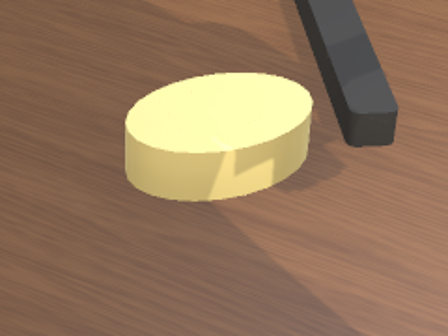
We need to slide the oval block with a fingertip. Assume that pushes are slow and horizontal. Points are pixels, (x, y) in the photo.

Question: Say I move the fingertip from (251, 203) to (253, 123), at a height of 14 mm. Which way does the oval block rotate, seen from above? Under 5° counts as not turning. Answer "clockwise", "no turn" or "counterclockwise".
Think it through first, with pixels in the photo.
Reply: In the photo, it goes mostly up.
The center of mass is at (219, 134).
The push's line passes right of the center of mass.
Pushing up, right of the center of mass, turns it counterclockwise.
Answer: counterclockwise
